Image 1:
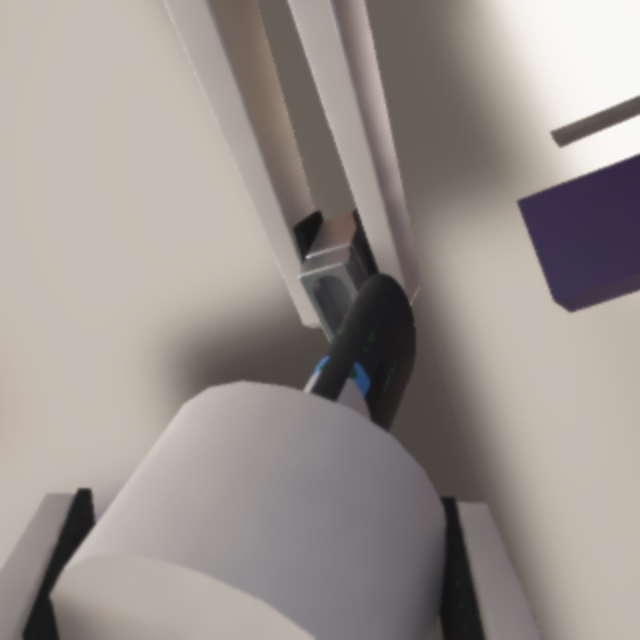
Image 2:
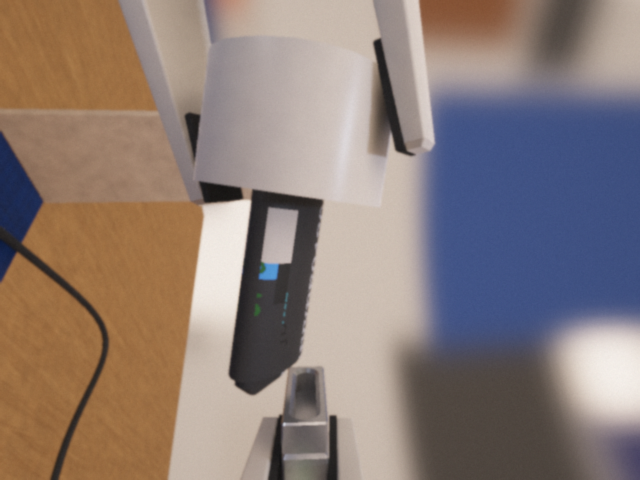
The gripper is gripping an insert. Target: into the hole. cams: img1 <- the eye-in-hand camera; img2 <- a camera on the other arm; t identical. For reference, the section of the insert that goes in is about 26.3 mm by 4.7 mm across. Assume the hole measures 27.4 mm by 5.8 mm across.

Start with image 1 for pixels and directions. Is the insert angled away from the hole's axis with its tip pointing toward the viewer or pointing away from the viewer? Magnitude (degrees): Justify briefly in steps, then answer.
If it were straight, the insert would be seen about 34° from end-on
It's seen about 39° from end-on
Its back end leans 39 - 34 = 5° away from the viewer, so its tip points toward the viewer
Answer: Toward, 5°
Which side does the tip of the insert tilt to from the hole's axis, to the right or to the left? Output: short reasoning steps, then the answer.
Tip at (391, 321)
50 mm back along its center line: (300, 518)
If it were straight, that would be at (350, 515)
The difference has a component of 47.7 px to the left
At about 7.04 px/mm, that's 47.7 / 7.04 = 6.8 mm
Its back end leans asin(6.8 / 50) = 8° that way, so its tip points to the right
Answer: Right
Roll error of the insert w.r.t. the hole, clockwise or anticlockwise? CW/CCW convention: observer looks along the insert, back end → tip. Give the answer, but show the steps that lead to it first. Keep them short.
Across its tip, its midline runs from (384, 320) to (398, 323)
Matched to the hole, that would run from (385, 322) to (397, 320)
So it's rolled about 25° clockwise
Answer: Clockwise
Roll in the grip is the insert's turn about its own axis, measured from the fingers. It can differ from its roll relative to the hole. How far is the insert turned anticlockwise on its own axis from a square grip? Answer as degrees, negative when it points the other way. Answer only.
1
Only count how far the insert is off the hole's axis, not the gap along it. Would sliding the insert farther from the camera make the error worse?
No
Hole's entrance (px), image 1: (351, 335)
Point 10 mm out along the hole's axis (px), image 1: (343, 363)
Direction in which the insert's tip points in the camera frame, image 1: [0.37, -0.39, 0.84]
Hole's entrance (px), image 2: (305, 390)
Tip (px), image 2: (265, 383)
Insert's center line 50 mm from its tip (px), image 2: (291, 195)
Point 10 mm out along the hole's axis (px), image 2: (304, 355)
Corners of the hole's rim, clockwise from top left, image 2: (296, 370), (315, 369), (316, 416), (292, 417)
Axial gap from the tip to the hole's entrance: 3.7 mm
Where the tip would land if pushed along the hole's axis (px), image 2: (265, 396)
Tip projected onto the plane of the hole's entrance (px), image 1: (393, 311)
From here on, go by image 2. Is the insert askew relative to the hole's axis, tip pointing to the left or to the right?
Left
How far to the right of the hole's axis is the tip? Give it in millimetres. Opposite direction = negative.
-10.7
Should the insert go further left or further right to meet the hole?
right
